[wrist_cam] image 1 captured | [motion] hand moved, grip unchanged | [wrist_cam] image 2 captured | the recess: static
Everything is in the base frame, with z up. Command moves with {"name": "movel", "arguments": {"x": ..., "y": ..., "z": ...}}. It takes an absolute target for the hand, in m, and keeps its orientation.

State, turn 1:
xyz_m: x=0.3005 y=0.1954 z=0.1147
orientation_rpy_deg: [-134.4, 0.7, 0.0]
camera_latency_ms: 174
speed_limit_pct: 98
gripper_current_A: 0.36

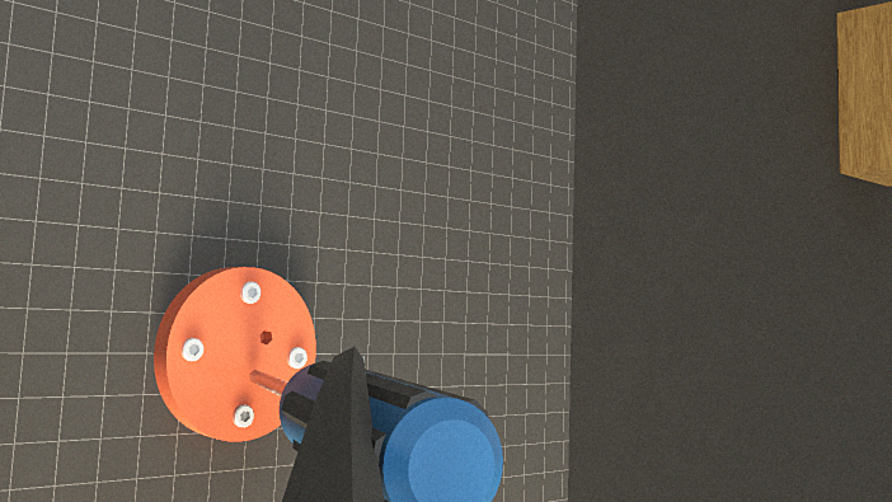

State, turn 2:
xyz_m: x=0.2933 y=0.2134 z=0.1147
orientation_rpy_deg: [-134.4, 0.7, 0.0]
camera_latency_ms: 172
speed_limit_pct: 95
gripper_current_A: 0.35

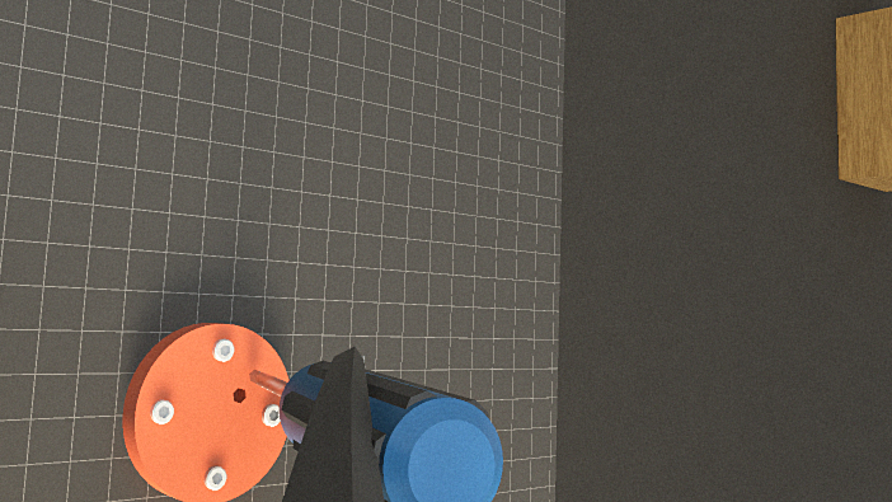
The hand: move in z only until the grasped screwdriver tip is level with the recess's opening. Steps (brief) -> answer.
Now at x=0.2933 y=0.2134 z=0.1147
Move by x=0.0000 y=0.0000 z=-0.0017
x: 0.2933 + 0.0000 = 0.2933
y: 0.2134 + 0.0000 = 0.2134
z: 0.1147 - 0.0017 = 0.1130
Final answer: {"name": "movel", "arguments": {"x": 0.2933, "y": 0.2134, "z": 0.1130}}
